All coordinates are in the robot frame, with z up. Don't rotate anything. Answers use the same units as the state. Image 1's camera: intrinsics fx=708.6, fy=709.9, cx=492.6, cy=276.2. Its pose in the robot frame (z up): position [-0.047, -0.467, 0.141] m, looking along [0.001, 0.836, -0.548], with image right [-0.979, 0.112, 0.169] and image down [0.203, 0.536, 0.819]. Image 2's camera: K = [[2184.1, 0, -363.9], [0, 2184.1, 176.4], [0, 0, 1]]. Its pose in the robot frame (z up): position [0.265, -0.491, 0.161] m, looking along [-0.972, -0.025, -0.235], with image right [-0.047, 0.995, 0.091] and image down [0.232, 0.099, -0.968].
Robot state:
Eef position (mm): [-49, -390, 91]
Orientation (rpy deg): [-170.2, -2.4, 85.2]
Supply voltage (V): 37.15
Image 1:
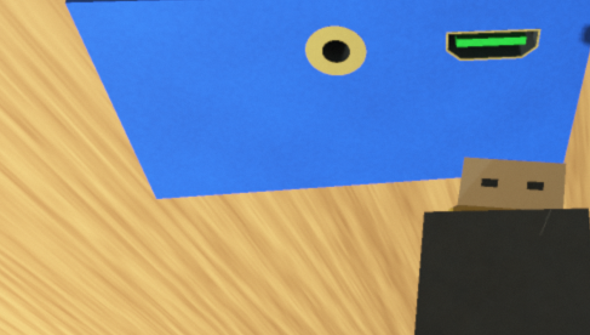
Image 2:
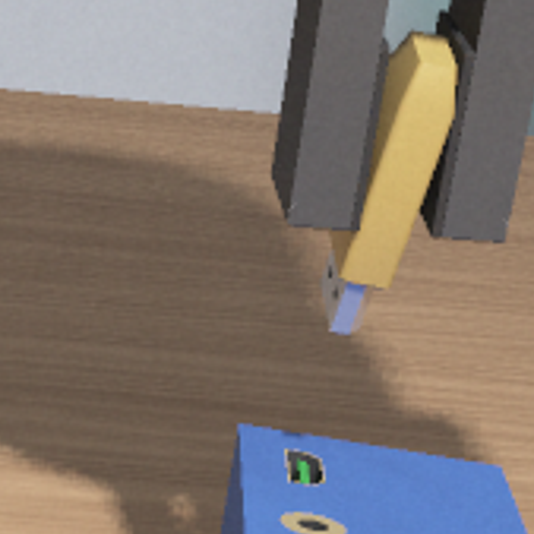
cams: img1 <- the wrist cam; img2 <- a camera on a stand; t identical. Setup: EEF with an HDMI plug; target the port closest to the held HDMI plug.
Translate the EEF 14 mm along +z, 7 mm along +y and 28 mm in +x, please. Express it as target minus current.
[28, 7, 14]
